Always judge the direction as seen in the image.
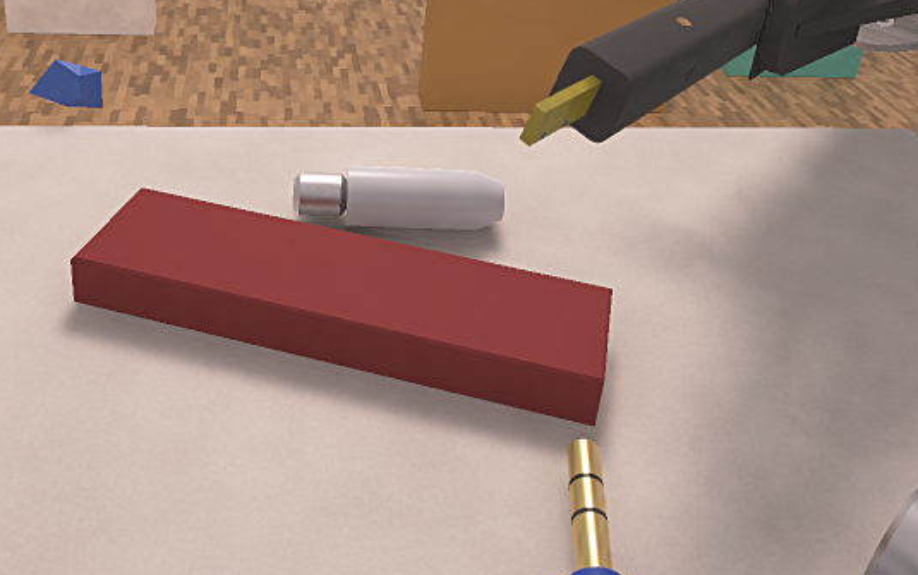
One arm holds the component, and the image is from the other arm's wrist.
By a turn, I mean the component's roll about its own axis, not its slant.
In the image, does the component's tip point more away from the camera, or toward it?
toward
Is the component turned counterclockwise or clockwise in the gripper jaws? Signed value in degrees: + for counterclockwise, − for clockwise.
-15
